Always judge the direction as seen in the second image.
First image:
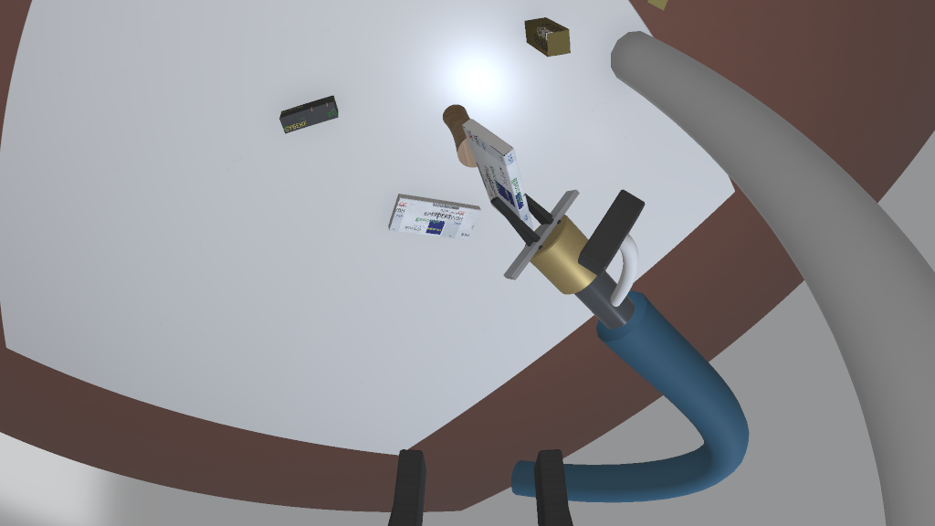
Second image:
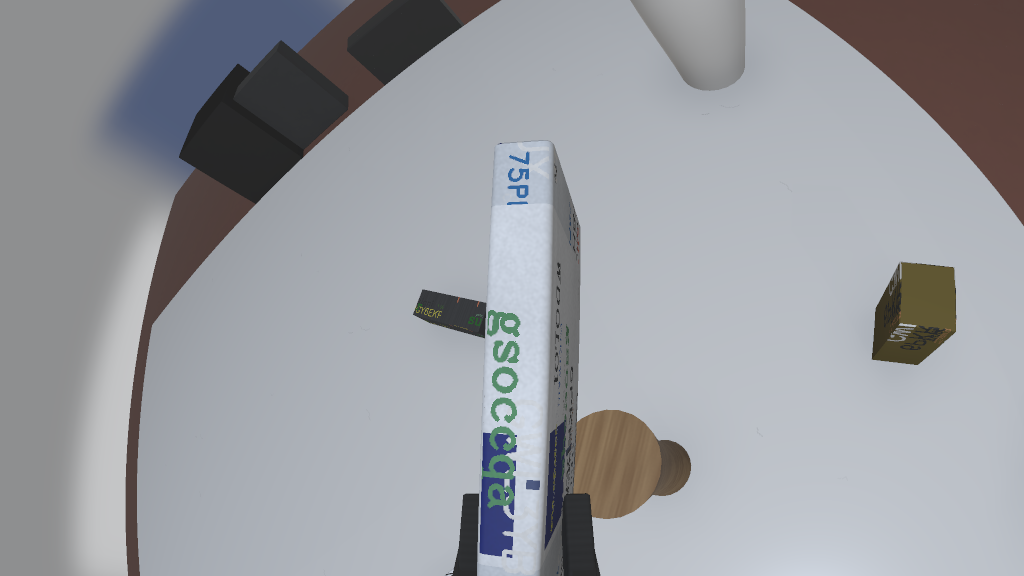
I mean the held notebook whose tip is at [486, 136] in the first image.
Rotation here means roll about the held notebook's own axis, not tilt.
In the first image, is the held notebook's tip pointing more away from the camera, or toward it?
Toward
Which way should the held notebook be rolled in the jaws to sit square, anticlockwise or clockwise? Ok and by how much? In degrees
12° clockwise
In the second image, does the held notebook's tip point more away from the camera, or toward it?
Away
